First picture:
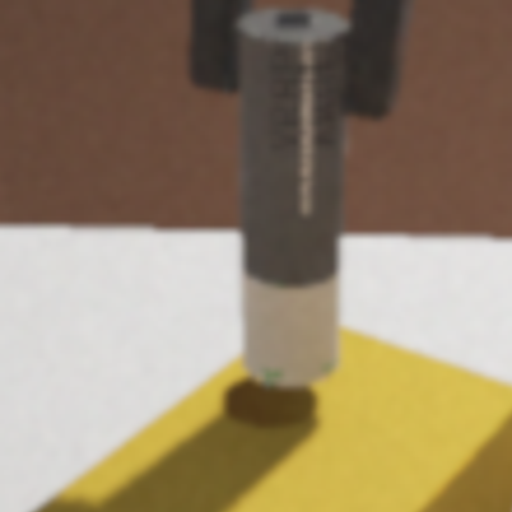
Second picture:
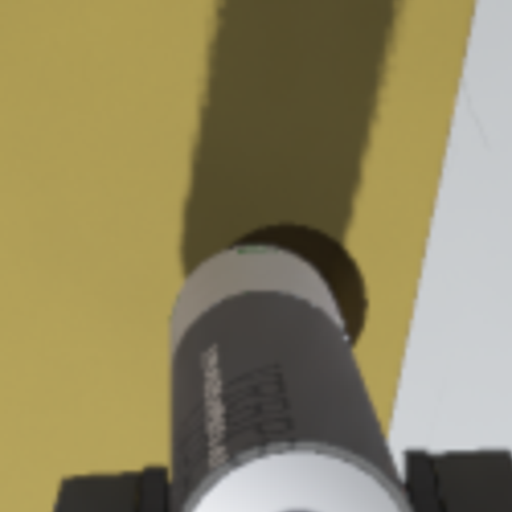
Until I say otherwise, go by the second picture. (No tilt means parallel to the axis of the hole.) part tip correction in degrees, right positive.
2

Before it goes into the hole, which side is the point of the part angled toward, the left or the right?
It's angled toward the left.

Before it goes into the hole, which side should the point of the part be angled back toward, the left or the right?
It should be angled back toward the right.

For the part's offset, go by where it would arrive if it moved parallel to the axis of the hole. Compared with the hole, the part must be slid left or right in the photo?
Right
